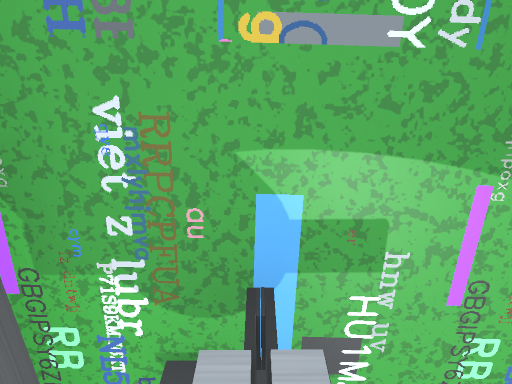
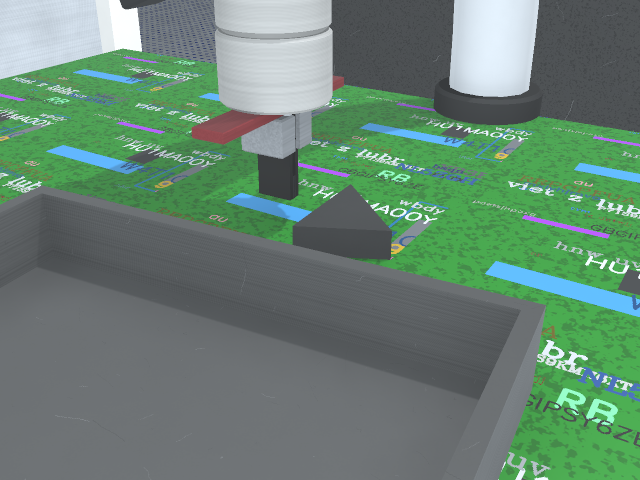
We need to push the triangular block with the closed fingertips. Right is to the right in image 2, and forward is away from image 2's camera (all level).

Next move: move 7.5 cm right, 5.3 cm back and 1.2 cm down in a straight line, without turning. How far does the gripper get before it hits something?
About 2.4 cm
